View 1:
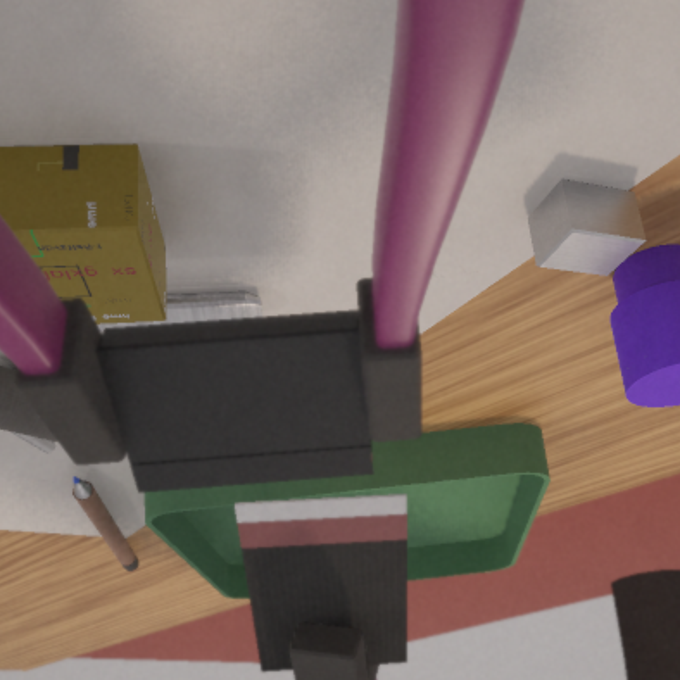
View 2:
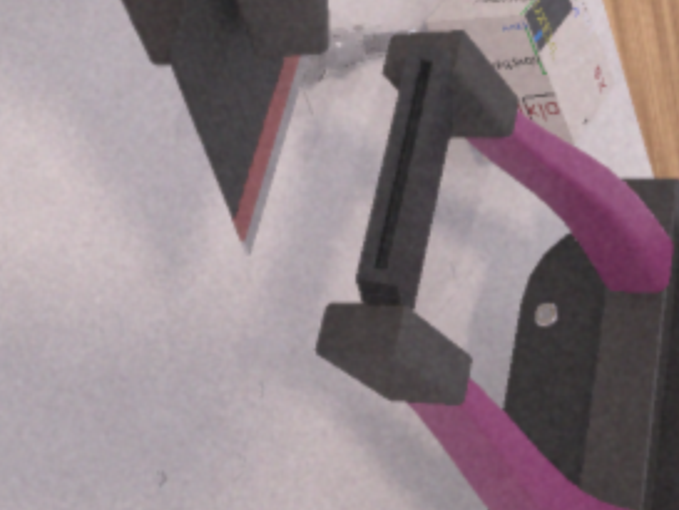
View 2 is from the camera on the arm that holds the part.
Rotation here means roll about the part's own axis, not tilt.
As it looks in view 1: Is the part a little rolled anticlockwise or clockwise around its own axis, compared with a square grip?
anticlockwise
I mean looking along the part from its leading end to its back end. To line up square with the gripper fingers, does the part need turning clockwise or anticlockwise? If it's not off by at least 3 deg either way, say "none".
clockwise
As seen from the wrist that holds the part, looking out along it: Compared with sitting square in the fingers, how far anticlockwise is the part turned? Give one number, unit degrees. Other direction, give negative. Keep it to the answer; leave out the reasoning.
-15
